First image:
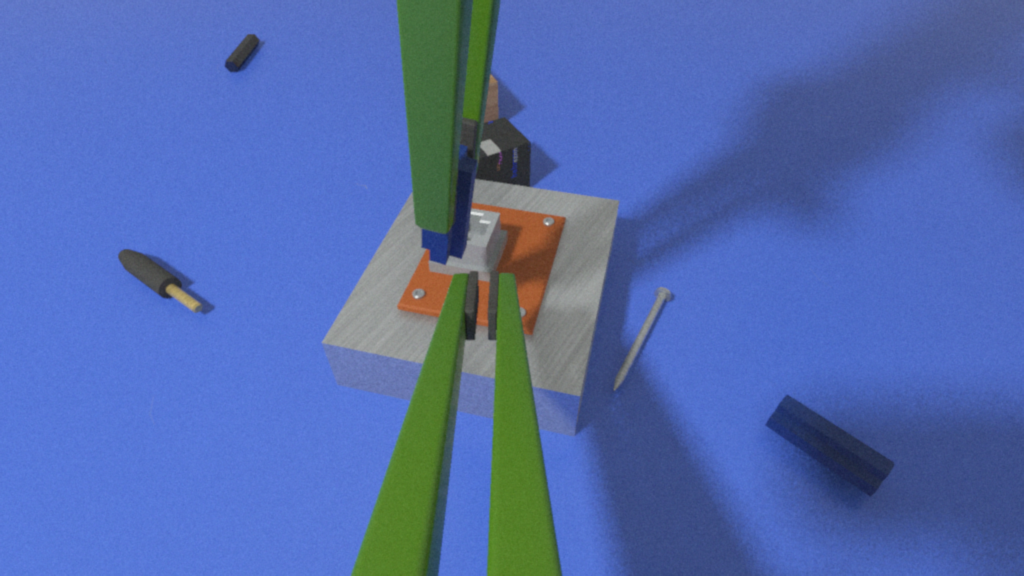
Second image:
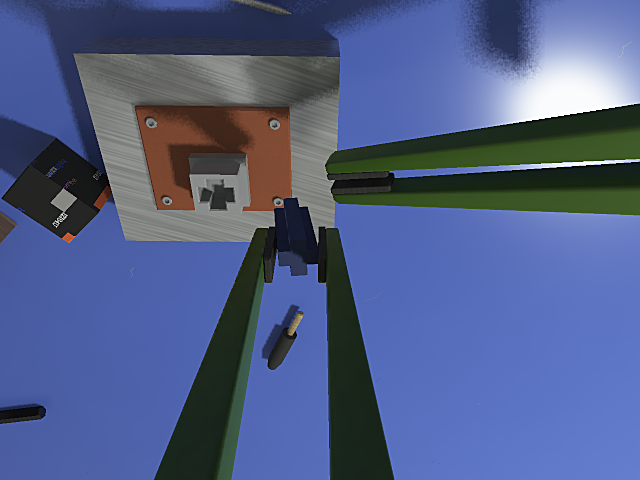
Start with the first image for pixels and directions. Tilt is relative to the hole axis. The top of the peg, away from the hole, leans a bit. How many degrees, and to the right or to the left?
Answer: 7° to the right
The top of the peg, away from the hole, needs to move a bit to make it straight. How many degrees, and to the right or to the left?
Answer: 7° to the left
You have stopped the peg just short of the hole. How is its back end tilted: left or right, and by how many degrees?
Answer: Right, 7°
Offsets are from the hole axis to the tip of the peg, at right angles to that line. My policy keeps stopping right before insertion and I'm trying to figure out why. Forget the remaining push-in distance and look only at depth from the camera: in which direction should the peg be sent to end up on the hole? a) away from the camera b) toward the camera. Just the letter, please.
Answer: a
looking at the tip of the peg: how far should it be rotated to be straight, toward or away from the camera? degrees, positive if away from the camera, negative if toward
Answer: -10°
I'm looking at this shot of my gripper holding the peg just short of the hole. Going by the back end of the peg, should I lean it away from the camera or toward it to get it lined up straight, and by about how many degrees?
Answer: Away from the camera, 10°
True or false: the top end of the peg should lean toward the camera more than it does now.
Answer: False
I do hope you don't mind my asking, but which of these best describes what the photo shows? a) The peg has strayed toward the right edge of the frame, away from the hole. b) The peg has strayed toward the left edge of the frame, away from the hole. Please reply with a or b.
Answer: b
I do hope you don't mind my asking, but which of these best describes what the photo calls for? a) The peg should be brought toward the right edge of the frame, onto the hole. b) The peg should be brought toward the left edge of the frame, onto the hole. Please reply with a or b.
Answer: a
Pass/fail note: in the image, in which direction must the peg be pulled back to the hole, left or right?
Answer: Right
